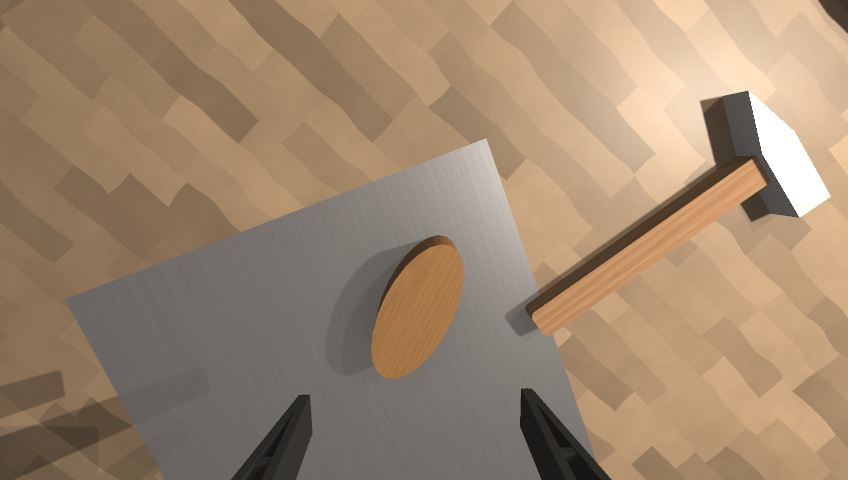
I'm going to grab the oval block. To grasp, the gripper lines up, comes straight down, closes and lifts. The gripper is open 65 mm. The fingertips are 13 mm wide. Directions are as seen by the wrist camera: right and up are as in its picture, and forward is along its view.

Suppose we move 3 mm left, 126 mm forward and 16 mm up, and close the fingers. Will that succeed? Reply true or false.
true

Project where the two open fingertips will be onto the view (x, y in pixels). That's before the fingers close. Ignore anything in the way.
(360, 302) and (469, 300)

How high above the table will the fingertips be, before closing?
17 mm

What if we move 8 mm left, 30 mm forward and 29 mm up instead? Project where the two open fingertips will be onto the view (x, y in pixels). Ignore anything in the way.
(311, 304) and (482, 300)

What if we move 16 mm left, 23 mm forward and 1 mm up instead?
(282, 385) and (462, 380)
